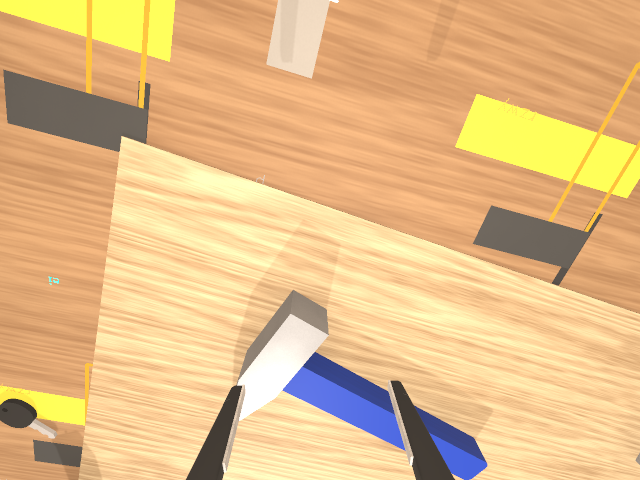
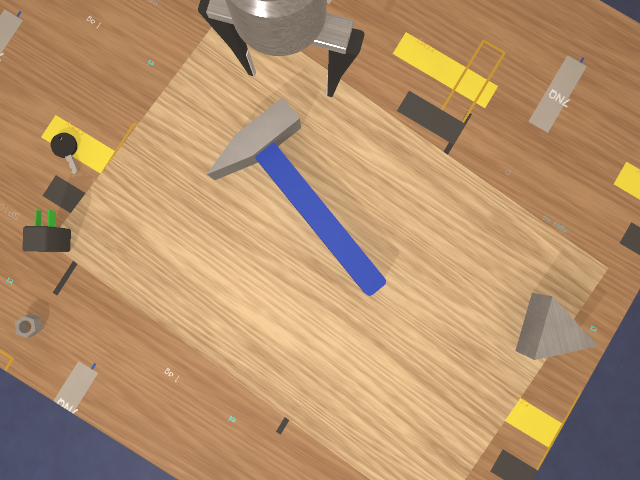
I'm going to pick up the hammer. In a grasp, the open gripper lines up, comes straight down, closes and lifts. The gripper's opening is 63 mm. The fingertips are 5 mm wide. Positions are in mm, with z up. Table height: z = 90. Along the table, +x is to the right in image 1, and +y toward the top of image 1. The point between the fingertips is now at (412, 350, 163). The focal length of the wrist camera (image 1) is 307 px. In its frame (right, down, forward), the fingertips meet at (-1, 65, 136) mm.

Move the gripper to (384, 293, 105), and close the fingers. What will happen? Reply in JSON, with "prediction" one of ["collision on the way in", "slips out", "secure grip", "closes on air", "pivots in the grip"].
{"prediction": "collision on the way in"}

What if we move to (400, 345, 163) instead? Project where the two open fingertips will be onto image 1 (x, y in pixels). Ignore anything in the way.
(218, 396) and (360, 392)

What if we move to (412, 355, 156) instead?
(247, 366) and (384, 361)

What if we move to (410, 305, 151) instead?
(254, 434) and (373, 429)
